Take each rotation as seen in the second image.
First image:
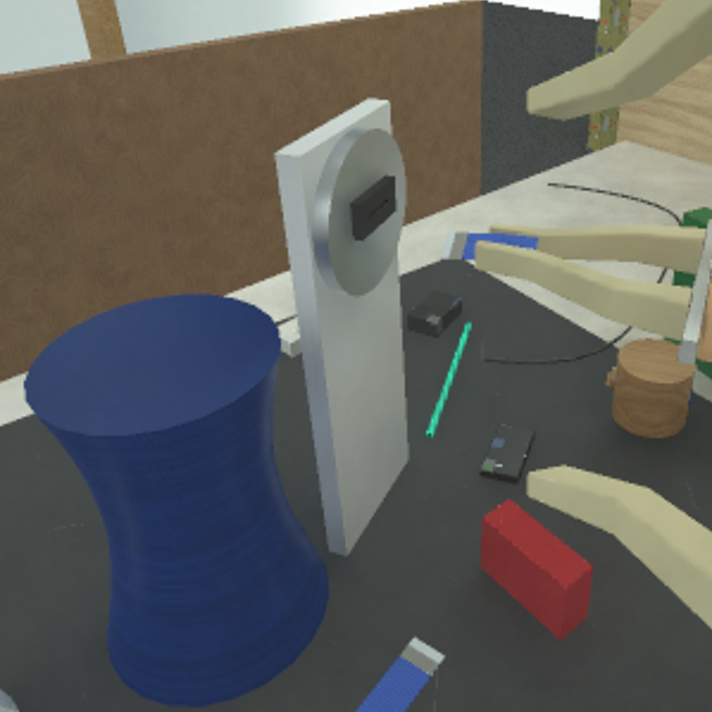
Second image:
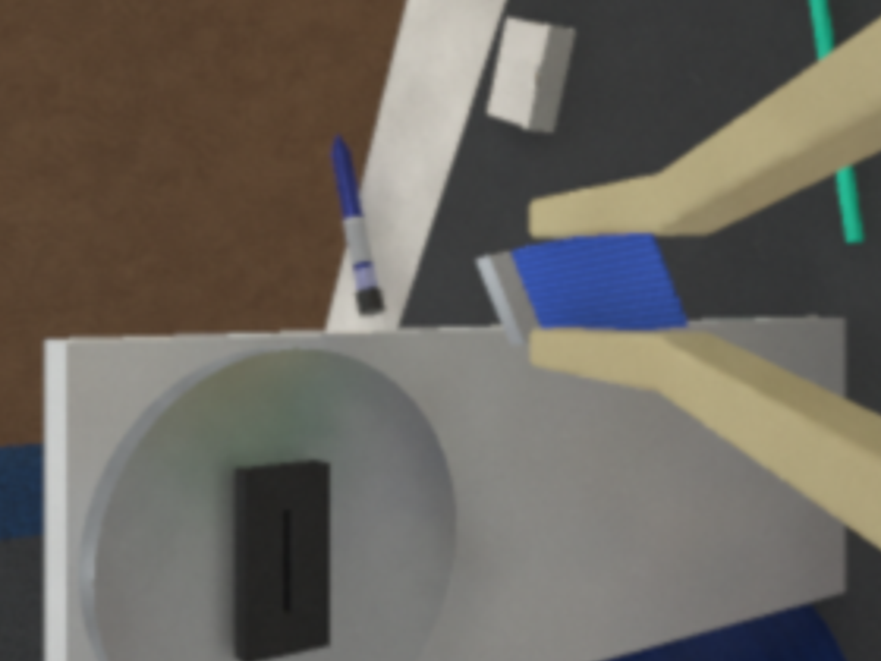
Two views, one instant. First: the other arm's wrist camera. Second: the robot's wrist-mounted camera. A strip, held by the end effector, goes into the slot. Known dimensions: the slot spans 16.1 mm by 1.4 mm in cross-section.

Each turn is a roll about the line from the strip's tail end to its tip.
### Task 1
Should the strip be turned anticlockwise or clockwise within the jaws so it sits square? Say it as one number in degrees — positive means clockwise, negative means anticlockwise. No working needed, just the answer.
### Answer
+23

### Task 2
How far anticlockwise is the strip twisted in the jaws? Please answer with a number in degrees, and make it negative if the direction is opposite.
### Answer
+23
